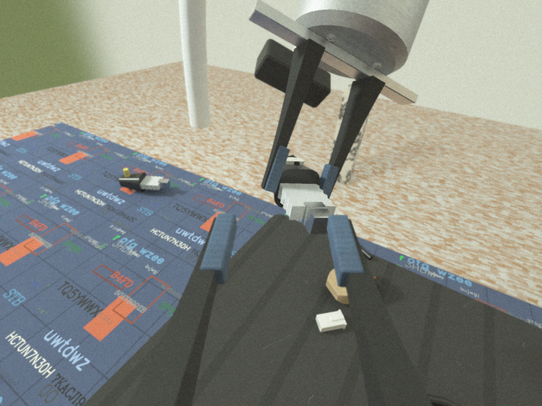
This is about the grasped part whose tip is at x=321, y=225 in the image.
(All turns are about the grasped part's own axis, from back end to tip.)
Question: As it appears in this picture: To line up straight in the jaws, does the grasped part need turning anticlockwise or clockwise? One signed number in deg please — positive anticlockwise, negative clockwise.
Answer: -17
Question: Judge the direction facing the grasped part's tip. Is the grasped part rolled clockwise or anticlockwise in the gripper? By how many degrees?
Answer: anticlockwise, 17°
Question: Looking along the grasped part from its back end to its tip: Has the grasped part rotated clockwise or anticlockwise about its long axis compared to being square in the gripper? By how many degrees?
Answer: clockwise, 17°
